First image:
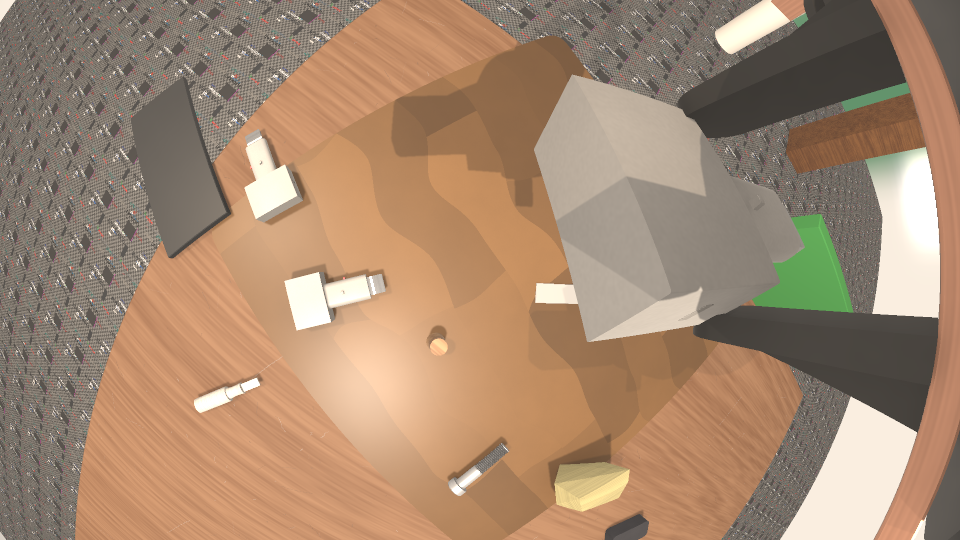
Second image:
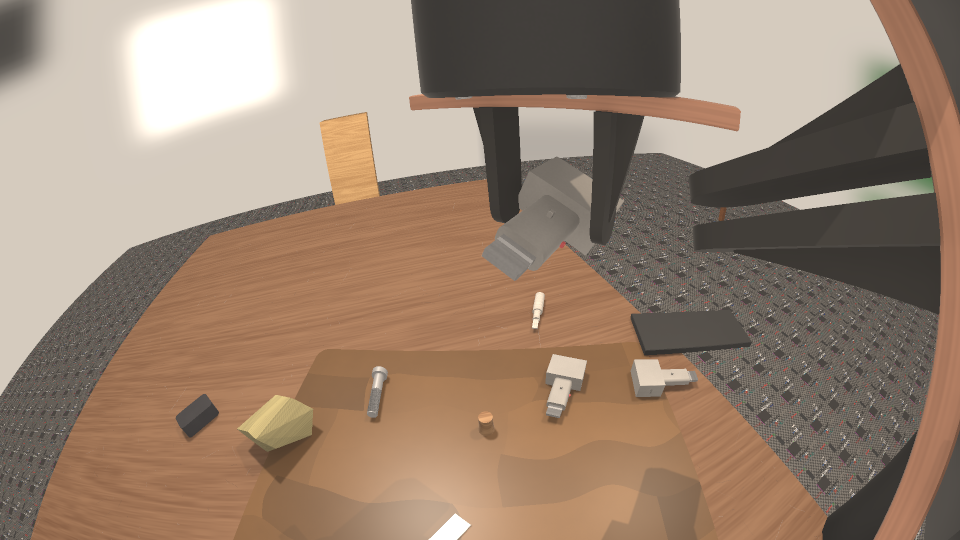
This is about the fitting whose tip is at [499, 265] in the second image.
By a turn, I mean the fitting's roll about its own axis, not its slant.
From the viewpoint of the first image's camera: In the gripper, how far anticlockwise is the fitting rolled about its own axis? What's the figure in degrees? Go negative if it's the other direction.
26
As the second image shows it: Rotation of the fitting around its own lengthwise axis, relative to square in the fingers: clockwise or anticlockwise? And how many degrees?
clockwise, 26 degrees
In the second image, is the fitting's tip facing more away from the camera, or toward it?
toward
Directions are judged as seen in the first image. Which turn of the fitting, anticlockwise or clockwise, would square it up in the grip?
clockwise
